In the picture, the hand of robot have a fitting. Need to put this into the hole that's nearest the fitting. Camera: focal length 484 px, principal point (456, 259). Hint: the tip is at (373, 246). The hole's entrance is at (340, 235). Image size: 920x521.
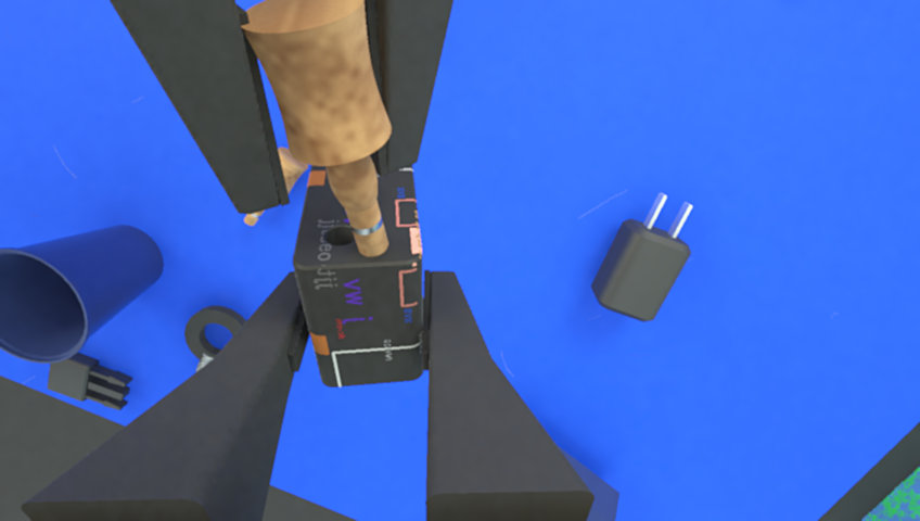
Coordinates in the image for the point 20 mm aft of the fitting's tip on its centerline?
(346, 156)

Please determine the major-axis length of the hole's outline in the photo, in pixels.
33

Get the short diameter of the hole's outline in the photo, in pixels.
19

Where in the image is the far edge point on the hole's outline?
(340, 225)

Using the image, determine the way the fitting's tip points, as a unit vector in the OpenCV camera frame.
[0.10, 0.70, 0.71]

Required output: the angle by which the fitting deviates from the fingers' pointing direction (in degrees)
8.9

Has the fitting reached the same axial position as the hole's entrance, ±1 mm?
Yes

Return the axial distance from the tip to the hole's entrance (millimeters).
1

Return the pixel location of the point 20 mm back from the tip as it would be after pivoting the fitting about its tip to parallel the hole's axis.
(364, 150)

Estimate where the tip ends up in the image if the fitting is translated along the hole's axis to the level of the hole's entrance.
(374, 249)

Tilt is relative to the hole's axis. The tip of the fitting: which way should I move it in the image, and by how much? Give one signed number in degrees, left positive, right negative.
8.4°

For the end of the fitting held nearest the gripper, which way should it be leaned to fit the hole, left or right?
right

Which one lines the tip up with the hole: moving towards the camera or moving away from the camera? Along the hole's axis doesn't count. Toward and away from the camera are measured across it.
Away

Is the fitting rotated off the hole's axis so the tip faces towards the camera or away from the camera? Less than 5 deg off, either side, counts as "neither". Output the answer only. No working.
neither

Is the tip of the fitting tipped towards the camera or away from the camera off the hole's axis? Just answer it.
Away
